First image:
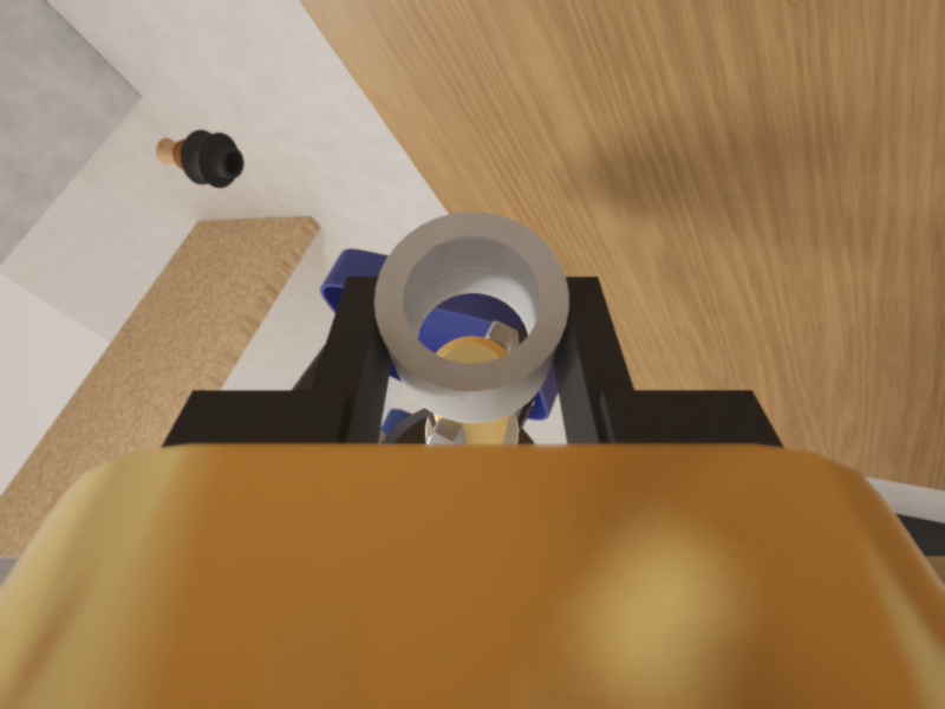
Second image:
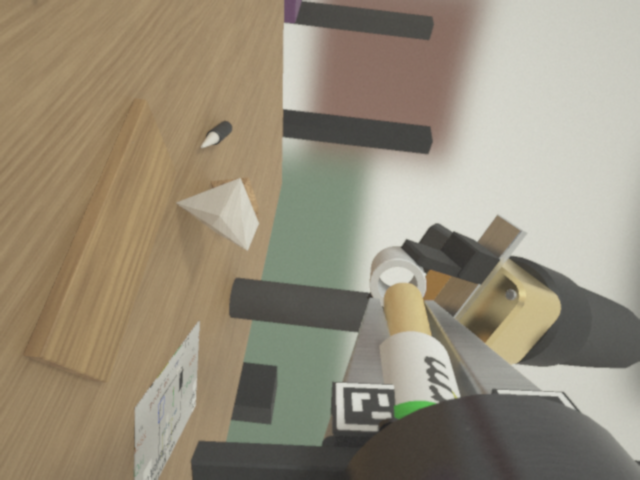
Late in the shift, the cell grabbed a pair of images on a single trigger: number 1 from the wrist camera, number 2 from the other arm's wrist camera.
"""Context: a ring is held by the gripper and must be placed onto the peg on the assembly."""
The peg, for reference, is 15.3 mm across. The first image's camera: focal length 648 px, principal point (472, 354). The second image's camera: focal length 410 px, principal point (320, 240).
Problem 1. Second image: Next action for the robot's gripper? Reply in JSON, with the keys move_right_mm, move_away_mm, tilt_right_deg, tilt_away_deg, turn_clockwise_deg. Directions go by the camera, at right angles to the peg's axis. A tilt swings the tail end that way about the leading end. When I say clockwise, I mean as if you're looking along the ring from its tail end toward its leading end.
{"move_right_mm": 1.4, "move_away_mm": 0.9, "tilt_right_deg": 0, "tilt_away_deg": 0, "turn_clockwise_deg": 0}
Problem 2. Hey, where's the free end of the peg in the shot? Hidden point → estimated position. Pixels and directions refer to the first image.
(471, 375)
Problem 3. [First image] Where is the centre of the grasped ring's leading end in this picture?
(473, 345)
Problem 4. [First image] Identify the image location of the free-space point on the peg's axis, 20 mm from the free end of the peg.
(471, 335)
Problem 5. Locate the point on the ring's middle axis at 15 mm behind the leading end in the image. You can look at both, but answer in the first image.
(471, 307)
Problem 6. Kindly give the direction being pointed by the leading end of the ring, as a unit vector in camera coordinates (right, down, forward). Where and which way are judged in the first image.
[0.01, 0.31, 0.95]
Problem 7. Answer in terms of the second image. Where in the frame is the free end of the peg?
(402, 297)
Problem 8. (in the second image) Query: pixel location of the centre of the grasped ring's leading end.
(397, 285)
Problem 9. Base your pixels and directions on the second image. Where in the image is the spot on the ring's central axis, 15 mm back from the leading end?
(396, 272)
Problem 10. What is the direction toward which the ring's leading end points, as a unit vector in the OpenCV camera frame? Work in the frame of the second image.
[-0.14, 0.30, -0.94]
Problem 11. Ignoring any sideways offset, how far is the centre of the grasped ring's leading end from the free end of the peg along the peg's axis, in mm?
11.0 mm
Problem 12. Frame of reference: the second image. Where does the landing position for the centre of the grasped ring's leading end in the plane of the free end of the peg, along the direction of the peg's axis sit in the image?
(398, 296)
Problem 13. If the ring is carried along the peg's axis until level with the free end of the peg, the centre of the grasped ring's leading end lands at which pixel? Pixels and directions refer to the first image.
(473, 366)
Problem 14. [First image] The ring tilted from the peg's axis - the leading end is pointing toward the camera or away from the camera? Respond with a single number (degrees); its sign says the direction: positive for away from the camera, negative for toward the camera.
0
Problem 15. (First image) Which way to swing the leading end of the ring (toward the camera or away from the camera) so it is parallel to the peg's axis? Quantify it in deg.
0°
